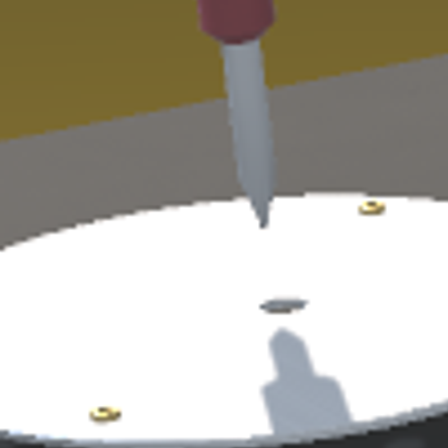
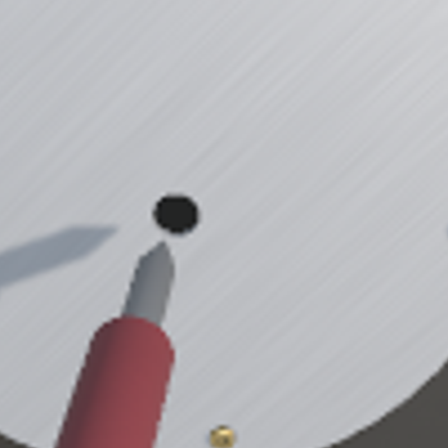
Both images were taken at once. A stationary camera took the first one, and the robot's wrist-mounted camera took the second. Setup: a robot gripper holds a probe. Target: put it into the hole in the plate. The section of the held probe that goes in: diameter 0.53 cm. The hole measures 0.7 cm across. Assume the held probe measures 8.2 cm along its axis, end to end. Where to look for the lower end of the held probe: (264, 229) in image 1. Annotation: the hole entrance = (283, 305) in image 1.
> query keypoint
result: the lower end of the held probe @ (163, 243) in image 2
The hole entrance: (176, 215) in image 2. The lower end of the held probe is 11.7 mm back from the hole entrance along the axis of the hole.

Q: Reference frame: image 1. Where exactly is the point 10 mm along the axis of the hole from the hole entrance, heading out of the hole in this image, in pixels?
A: (277, 238)
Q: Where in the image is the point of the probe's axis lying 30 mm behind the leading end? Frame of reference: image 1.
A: (238, 26)
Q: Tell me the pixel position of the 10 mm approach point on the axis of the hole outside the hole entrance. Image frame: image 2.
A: (172, 246)
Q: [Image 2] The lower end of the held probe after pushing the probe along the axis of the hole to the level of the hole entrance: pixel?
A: (168, 207)
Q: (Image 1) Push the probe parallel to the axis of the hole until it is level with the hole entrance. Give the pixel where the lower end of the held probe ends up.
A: (272, 307)
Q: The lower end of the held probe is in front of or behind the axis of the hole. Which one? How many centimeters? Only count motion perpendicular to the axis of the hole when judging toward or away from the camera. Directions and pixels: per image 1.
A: in front, 0.06 cm
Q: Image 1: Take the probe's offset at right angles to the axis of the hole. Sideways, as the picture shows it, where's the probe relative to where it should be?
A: Too far left
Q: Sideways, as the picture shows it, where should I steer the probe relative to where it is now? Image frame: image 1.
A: Further right
